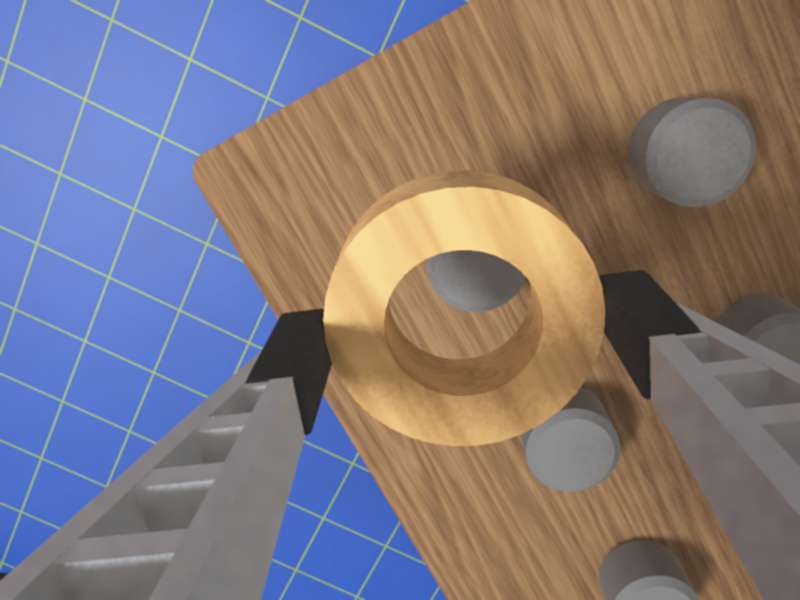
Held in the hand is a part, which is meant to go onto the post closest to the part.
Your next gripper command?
Tilt the part's back end 4° toward the top of the picture, pivoting on its leading end. Move the part 6 mm to the right and 6 mm toward the bottom of the picture. Then guide it straight on.
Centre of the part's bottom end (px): [459, 295]
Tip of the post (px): [477, 266]
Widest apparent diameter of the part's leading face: 251 px
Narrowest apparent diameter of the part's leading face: 233 px
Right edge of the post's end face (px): [520, 266]
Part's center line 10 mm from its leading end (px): [461, 316]
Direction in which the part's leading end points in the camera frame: [0.03, -0.36, 0.93]
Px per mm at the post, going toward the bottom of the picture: 4.0
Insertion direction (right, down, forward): [0.05, -0.29, 0.96]
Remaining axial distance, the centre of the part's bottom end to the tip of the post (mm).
Can't tell exactly from nearly end-on: probably 37 to 55 mm. A look from the side would help.
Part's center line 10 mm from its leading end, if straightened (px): [461, 312]
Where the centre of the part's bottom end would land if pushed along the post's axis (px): [452, 242]
